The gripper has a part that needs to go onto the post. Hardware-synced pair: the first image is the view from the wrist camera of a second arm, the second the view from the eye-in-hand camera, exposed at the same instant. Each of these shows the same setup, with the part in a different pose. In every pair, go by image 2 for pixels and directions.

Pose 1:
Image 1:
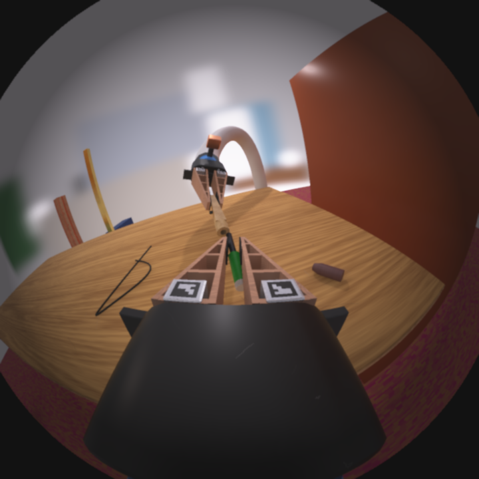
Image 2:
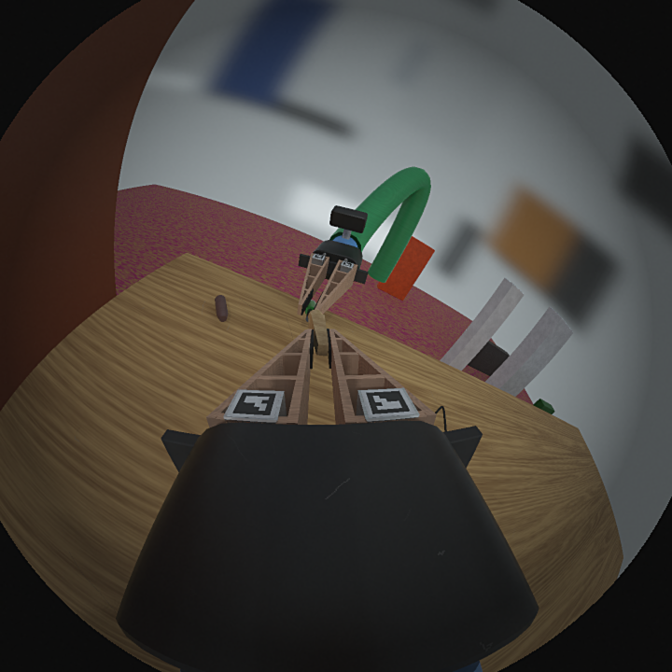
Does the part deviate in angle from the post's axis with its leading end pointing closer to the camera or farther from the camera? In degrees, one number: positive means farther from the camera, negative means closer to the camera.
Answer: 1
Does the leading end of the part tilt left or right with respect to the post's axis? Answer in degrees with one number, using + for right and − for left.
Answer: -4
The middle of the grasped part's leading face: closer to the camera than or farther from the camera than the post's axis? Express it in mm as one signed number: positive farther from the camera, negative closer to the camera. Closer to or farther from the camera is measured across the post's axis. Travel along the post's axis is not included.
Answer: -3.4
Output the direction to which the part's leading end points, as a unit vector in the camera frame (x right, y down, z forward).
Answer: [-0.11, -0.31, 0.95]

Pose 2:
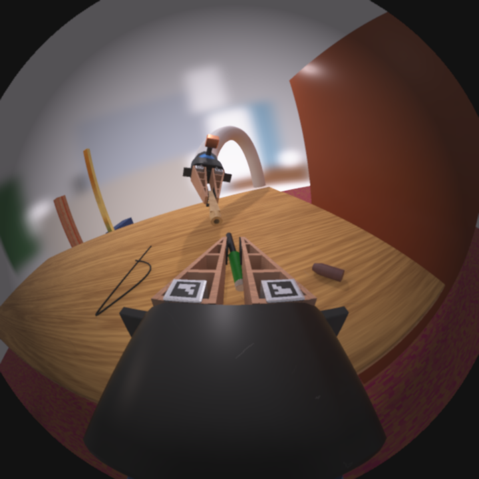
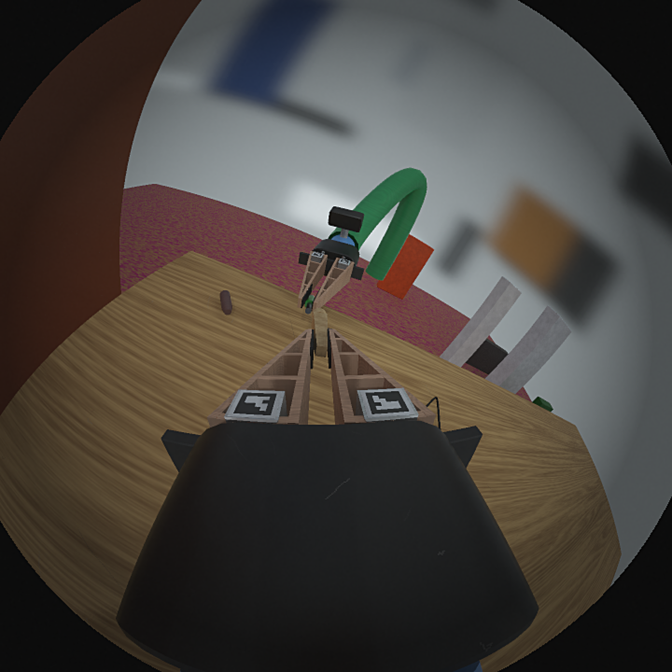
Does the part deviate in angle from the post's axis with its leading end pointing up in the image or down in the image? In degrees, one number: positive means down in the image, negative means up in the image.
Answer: -1
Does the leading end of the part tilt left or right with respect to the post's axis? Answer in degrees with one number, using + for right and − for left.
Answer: -1
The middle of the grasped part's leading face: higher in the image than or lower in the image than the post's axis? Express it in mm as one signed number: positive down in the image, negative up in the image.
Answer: -1.1
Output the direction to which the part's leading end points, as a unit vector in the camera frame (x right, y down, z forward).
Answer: [-0.06, -0.33, 0.94]

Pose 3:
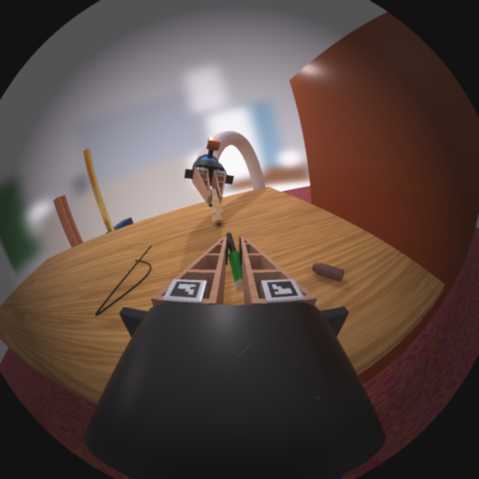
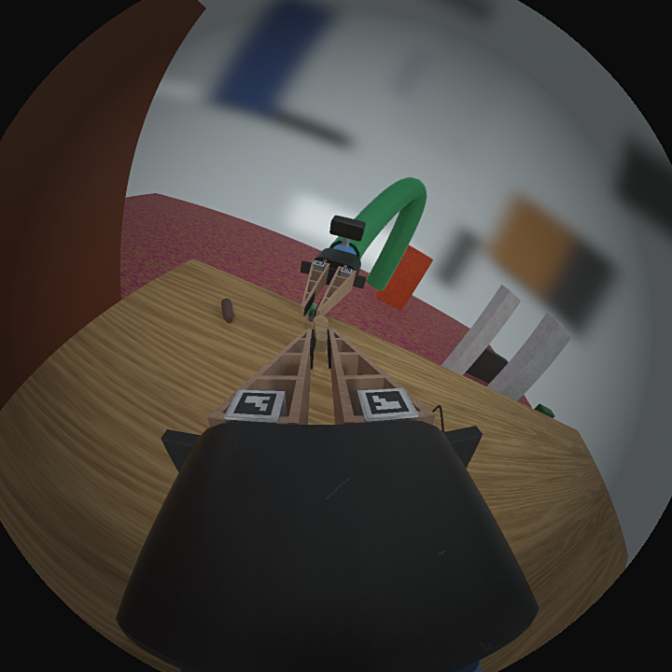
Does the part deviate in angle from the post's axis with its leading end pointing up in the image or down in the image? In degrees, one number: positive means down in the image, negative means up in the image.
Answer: 3
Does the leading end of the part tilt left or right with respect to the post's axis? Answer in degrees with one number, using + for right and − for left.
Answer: 0
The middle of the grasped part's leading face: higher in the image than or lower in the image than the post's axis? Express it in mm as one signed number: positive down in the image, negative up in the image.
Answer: -0.3
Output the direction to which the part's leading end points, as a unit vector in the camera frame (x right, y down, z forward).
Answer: [-0.05, -0.21, 0.98]

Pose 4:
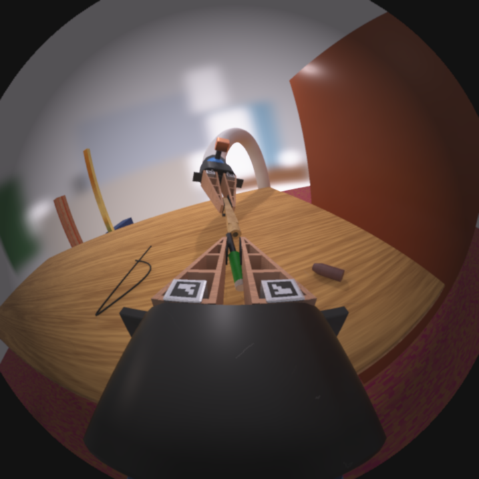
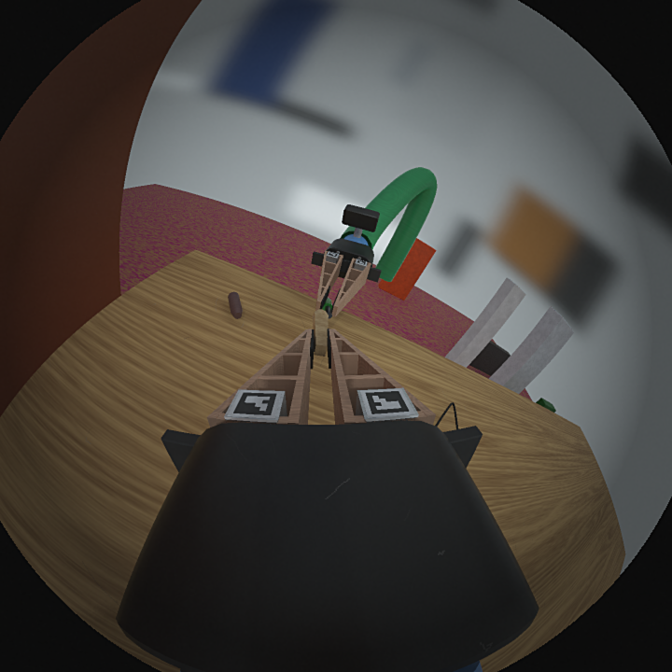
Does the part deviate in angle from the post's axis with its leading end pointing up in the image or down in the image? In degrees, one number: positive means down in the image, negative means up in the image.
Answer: 0
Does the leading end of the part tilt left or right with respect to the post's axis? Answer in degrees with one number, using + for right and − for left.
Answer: 0
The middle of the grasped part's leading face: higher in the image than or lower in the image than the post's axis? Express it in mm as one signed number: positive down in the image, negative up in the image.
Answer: 0.5
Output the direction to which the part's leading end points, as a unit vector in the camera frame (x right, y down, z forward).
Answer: [-0.04, -0.31, 0.95]

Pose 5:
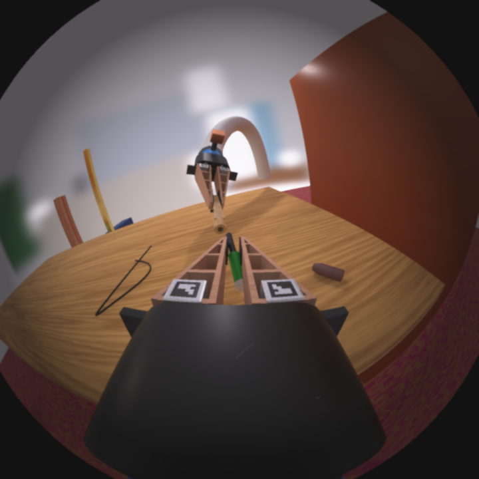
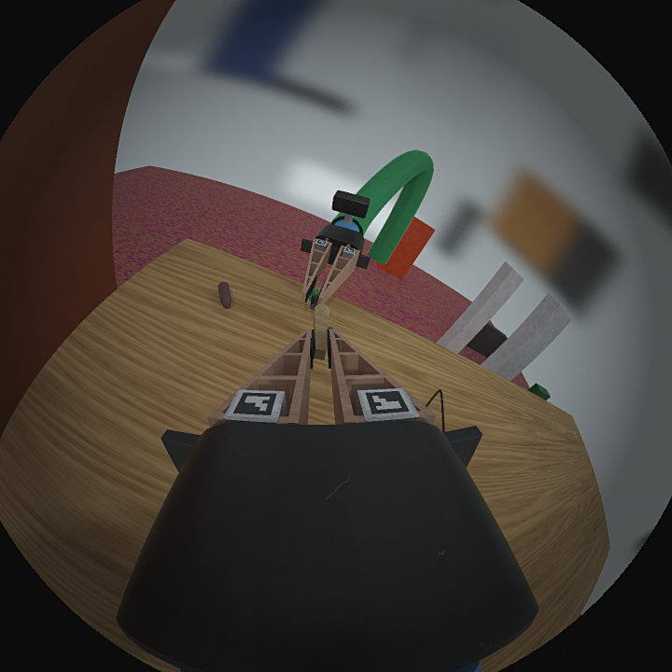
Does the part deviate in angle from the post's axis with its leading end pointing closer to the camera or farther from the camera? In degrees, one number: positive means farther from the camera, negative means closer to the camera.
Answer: 0
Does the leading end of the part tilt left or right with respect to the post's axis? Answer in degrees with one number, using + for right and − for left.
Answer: 1
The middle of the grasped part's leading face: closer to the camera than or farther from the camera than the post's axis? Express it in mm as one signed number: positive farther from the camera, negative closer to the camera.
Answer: 0.6
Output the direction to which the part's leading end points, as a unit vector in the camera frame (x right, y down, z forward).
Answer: [-0.02, -0.41, 0.91]

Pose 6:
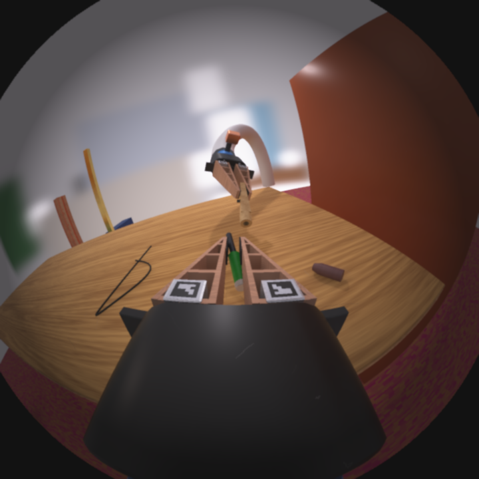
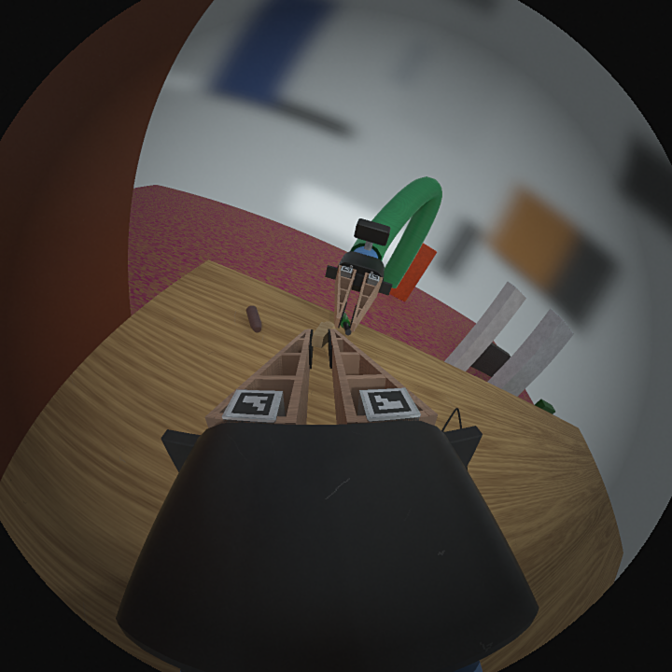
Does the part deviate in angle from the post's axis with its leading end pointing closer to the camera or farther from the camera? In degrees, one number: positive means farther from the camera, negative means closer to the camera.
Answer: 13
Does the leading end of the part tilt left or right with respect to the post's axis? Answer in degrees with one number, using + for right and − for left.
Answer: 3
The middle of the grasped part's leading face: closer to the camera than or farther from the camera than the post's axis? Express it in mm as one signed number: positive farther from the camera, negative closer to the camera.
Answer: -14.2
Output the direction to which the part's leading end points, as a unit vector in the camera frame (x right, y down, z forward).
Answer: [0.07, -0.10, 0.99]
